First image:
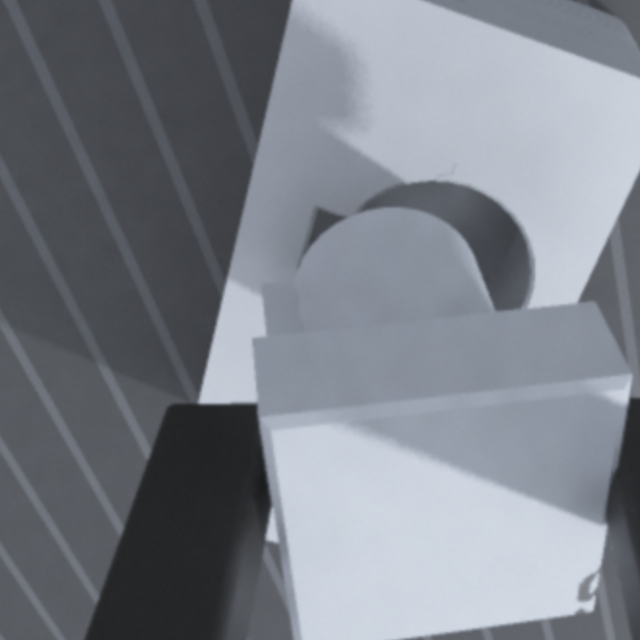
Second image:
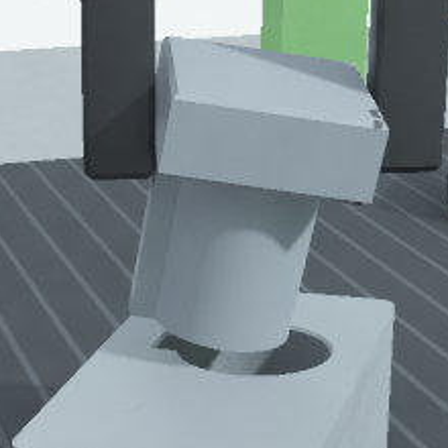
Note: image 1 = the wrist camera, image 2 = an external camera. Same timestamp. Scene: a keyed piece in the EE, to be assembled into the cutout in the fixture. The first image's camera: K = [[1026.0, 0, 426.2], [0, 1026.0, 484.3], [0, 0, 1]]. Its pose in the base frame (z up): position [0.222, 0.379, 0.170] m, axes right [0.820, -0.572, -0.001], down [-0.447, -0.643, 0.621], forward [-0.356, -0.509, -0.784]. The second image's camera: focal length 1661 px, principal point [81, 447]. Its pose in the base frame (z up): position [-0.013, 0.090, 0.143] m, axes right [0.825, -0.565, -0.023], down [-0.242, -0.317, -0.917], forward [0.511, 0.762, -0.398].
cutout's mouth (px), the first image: [432, 277]
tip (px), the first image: [387, 292]
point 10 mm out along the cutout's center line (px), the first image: [433, 310]
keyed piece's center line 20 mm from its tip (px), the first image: [409, 377]
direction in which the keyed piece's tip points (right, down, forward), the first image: [-0.17, -0.68, 0.71]
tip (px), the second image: [220, 320]
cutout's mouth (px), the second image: [254, 347]
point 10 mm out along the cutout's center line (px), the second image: [255, 298]
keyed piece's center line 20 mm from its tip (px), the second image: [240, 223]
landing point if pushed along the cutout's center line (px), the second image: [219, 347]
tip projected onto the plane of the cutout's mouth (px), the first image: [388, 274]
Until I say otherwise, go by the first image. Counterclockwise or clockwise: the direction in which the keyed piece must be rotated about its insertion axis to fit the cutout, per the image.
clockwise
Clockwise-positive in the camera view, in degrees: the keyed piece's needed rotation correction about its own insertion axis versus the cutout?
19°
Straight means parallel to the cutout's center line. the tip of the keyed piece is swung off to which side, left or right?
left
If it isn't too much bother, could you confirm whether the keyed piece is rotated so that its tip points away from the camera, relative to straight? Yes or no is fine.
No
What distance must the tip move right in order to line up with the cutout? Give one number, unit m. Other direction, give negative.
0.0066
